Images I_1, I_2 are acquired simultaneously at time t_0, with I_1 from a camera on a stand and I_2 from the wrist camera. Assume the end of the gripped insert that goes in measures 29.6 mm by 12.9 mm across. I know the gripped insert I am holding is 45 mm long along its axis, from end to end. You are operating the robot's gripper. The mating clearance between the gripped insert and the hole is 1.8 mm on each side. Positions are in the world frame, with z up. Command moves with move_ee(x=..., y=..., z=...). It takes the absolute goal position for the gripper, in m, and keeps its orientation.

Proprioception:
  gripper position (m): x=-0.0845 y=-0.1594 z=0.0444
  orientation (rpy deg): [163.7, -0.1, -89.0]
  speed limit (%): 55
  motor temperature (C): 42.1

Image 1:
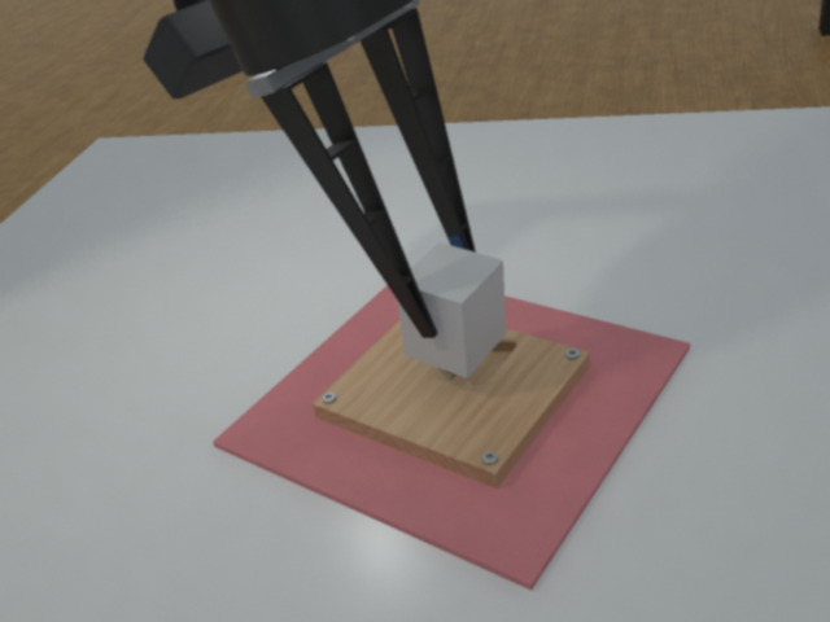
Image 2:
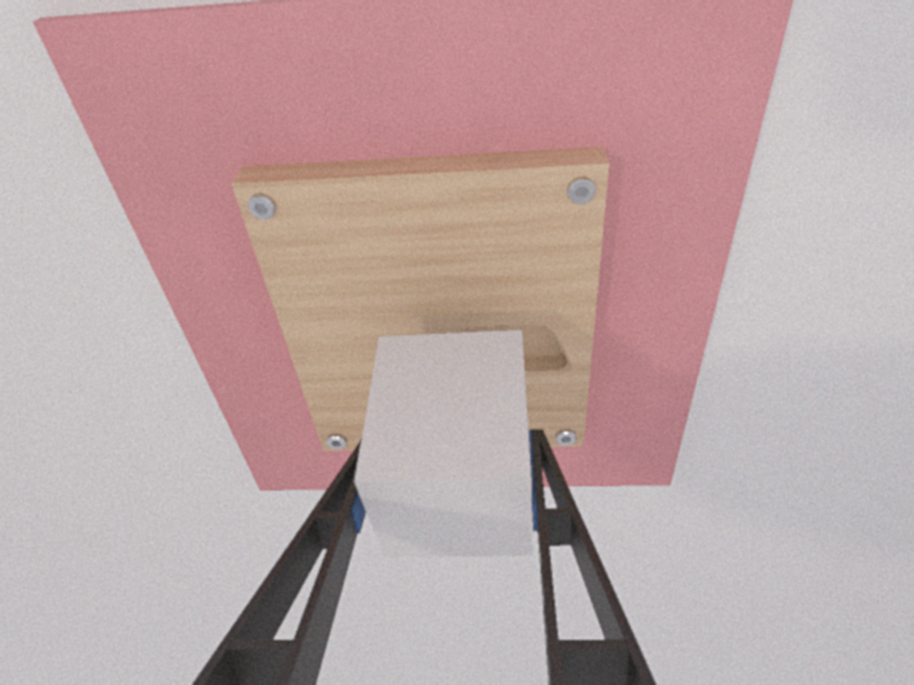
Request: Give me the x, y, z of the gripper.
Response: x=-0.0845 y=-0.1594 z=0.0444
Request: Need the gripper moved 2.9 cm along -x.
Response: move_ee(x=-0.1135, y=-0.1594, z=0.0444)
